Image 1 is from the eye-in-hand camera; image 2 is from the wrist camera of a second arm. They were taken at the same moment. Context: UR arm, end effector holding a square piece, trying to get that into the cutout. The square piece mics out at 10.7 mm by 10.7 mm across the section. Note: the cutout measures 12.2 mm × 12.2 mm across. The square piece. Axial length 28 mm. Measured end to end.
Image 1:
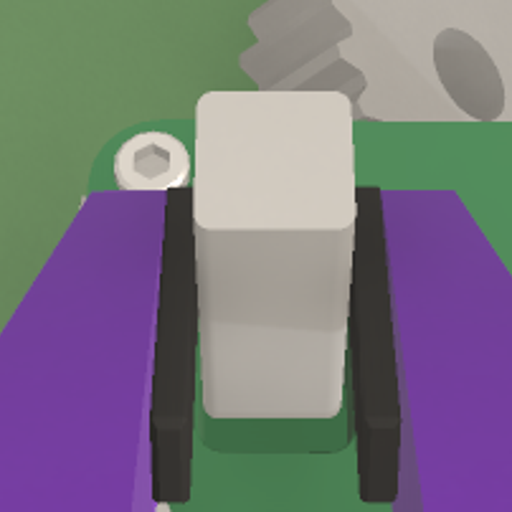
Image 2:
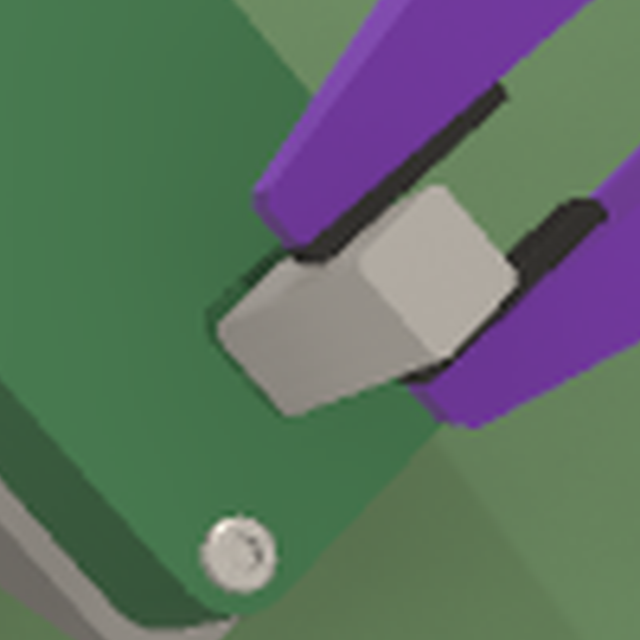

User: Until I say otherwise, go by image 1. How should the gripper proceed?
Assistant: Move the square piece 1 mm towards the camera. Then push it straight in.

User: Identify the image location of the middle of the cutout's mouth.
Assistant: (276, 373)

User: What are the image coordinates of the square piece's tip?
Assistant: (272, 352)

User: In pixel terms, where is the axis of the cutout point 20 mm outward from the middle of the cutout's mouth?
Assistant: (278, 244)

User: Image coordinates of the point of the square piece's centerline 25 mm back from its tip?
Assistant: (274, 182)

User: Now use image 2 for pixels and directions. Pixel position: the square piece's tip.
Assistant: (289, 337)

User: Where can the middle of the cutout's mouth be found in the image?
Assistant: (285, 331)

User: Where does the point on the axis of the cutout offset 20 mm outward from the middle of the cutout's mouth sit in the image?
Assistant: (387, 285)

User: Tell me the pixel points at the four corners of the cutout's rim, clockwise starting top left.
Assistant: (196, 322), (285, 237), (371, 339), (286, 426)

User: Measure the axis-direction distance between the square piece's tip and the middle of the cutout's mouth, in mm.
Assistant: 2 mm

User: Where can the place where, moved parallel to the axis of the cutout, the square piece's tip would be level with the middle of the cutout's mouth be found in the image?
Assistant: (281, 341)

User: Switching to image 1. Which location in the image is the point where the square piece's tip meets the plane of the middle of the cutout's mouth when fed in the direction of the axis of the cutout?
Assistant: (272, 362)
